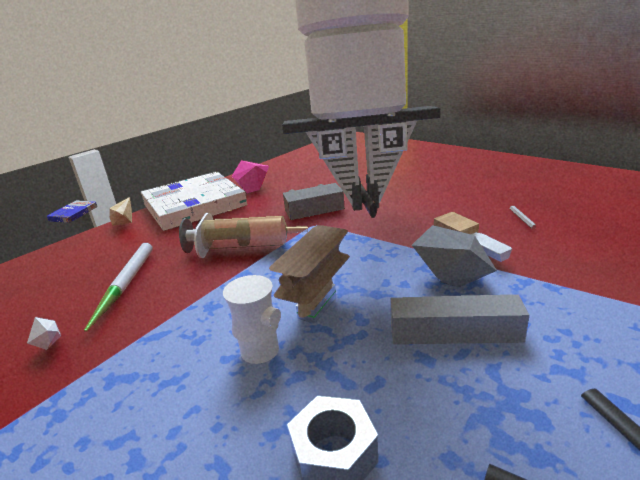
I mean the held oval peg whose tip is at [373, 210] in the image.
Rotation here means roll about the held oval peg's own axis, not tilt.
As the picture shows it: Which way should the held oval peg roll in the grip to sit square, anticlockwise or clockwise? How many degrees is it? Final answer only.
7 degrees anticlockwise
